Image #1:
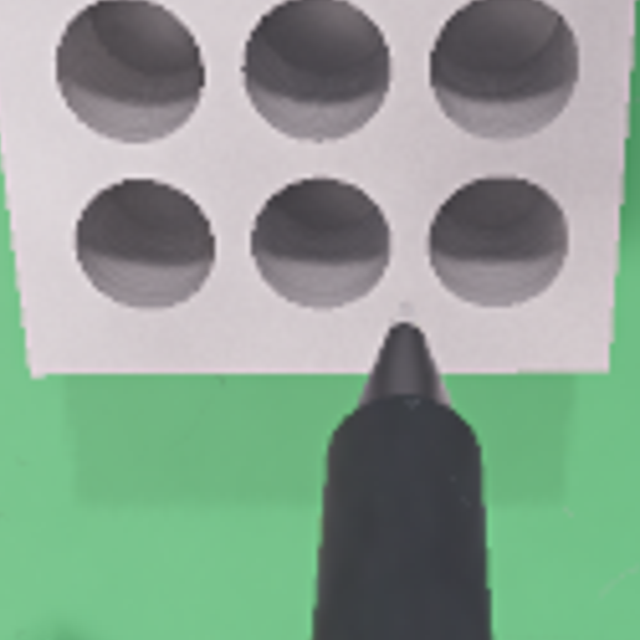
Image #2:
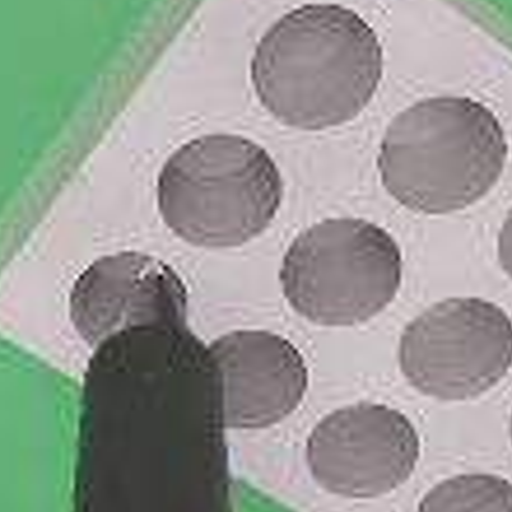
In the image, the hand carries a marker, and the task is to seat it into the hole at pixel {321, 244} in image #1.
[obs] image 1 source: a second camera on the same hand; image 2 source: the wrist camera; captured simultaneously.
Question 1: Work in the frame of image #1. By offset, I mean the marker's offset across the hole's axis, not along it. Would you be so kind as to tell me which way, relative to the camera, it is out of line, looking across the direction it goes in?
Away from the camera
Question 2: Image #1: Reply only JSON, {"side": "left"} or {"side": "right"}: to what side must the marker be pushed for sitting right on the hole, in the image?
{"side": "left"}
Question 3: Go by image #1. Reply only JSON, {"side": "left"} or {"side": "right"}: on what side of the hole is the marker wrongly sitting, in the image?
{"side": "right"}
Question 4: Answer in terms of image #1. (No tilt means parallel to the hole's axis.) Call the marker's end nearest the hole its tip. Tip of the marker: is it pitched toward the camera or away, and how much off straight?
Toward, 2°
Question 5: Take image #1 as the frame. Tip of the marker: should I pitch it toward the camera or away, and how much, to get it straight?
Away, 2°
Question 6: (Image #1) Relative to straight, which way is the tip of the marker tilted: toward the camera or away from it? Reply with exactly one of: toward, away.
toward
